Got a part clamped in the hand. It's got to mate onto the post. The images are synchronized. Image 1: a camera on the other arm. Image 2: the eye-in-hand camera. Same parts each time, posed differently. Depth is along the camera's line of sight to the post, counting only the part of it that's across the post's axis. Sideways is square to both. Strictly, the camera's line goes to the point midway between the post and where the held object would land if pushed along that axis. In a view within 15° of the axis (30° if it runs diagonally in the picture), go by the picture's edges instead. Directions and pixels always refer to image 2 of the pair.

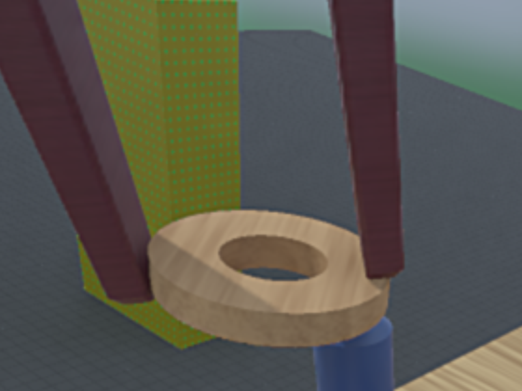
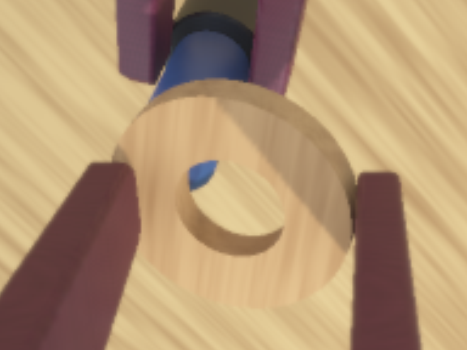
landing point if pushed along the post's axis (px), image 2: (247, 171)

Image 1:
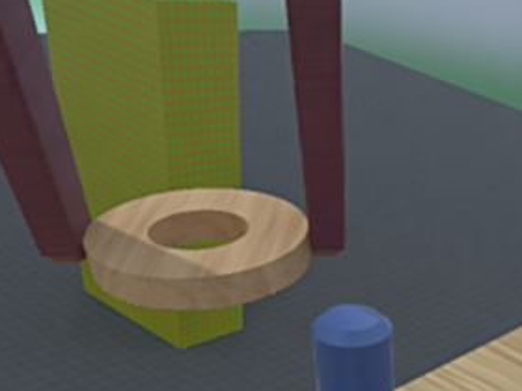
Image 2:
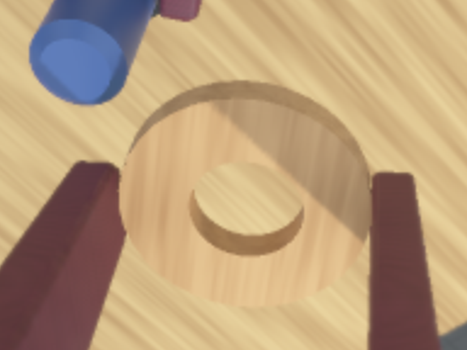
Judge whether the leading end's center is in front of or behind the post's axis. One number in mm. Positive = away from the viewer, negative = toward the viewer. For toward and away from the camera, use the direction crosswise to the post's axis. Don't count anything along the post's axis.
8.2
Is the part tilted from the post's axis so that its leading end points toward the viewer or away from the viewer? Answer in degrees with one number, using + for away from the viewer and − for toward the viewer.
2
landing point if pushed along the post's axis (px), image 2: (252, 177)

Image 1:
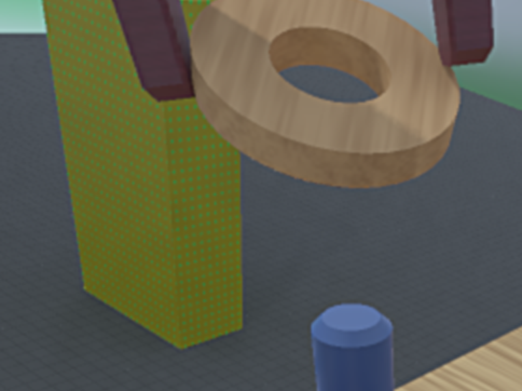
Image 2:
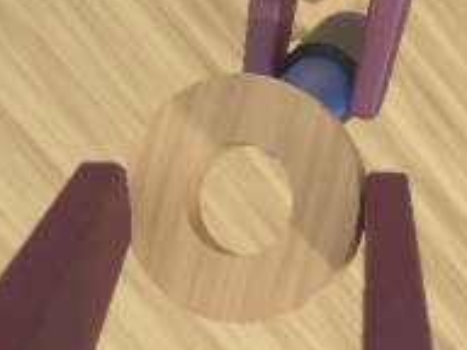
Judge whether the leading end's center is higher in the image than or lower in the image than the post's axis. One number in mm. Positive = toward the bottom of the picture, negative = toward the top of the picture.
2.9
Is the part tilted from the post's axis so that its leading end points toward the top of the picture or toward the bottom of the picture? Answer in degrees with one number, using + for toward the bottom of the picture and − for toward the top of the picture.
21
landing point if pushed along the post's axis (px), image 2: (292, 144)

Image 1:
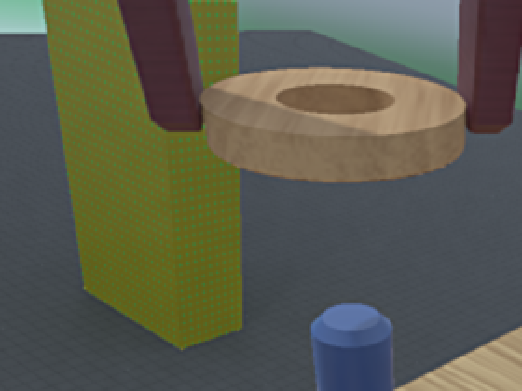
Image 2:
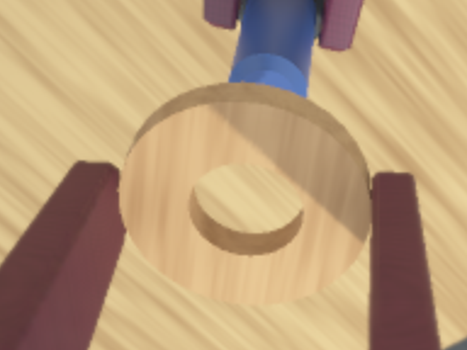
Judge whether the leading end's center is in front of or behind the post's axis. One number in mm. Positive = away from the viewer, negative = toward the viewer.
0.0
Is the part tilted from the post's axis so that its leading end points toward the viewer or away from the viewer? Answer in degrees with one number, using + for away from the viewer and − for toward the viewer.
0
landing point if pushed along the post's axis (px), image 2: (266, 95)
